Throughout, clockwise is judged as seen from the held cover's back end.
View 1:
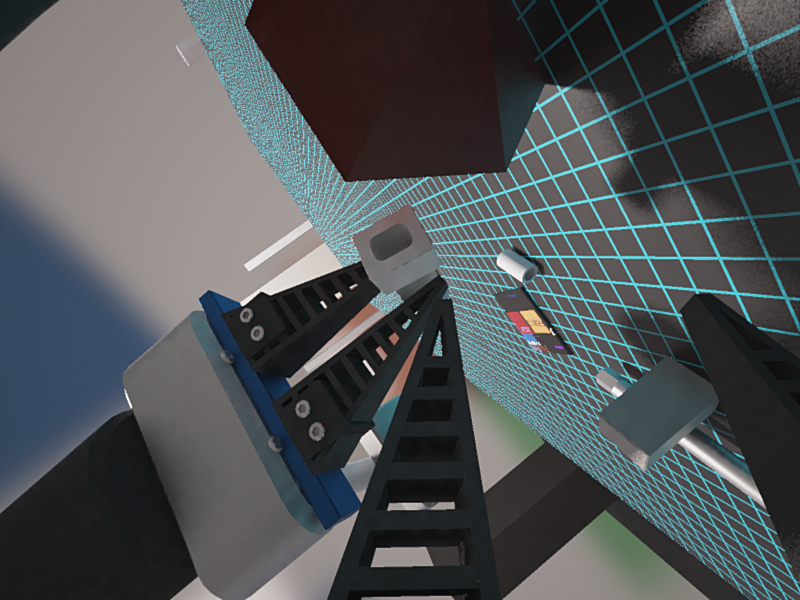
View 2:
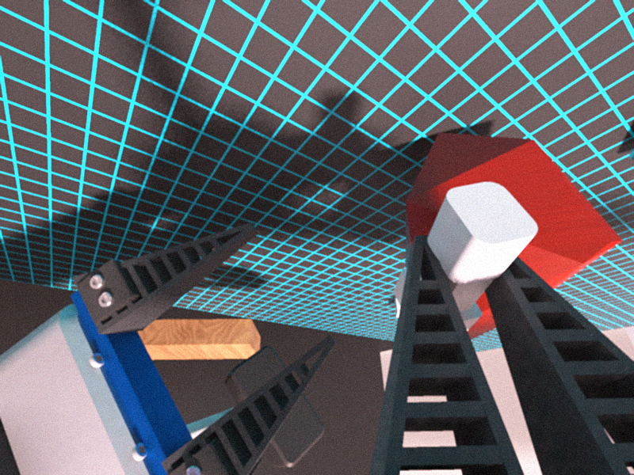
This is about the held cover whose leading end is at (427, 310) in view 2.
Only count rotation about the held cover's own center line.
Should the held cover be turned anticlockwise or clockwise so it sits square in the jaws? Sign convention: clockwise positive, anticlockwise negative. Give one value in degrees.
13
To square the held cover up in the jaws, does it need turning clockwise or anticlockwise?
Clockwise
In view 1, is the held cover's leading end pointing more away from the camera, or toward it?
Toward
